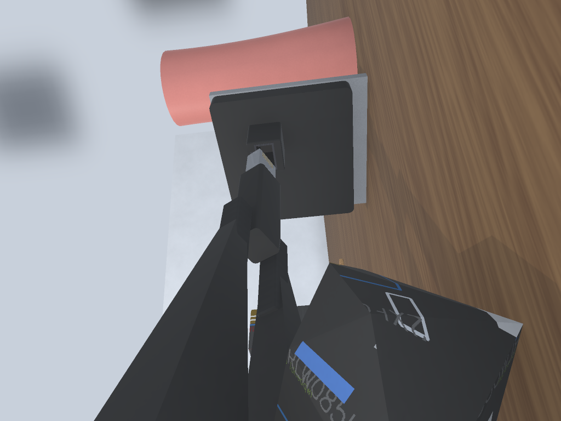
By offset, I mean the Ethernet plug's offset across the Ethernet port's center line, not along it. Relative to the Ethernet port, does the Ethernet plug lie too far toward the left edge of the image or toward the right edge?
It lies too far toward the left edge.
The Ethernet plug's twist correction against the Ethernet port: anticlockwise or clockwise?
The twist correction is clockwise.
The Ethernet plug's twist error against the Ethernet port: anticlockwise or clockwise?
The twist error is anticlockwise.
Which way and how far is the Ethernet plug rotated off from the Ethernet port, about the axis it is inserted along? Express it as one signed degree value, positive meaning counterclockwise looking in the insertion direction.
+28°
